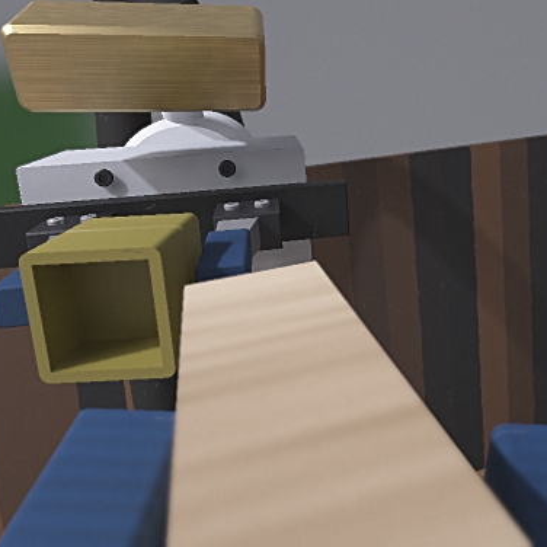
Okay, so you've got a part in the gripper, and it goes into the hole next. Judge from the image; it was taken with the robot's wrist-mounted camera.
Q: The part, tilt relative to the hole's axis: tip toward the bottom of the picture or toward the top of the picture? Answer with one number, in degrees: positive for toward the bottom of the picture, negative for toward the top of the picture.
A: 2
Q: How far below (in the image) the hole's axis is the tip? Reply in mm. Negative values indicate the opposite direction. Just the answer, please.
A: -4.9
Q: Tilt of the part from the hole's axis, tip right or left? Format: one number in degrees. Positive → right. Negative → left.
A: -15
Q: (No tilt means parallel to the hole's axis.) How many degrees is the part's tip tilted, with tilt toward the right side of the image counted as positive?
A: -15°
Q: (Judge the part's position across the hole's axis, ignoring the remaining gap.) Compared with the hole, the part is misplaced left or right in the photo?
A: Right
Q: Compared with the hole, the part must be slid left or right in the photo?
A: Left
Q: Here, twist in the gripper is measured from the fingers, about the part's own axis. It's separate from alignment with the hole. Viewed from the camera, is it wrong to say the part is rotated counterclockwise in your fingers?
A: No
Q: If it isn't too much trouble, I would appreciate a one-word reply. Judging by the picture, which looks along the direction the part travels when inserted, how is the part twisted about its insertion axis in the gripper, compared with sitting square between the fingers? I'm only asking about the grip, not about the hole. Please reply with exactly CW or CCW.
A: CCW
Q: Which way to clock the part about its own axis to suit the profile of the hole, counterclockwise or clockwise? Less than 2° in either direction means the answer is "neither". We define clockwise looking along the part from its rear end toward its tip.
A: Clockwise
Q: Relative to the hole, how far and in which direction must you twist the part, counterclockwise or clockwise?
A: Twist it 3° clockwise.
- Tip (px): (261, 333)
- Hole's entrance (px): (98, 317)
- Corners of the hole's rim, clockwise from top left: (31, 265), (148, 259), (163, 366), (50, 372)
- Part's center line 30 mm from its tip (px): (296, 459)
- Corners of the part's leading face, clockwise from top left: (184, 285), (315, 260), (330, 376), (206, 406)
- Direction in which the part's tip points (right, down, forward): [-0.26, -0.16, 0.95]
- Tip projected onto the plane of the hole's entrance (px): (276, 290)
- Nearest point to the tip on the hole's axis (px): (47, 365)
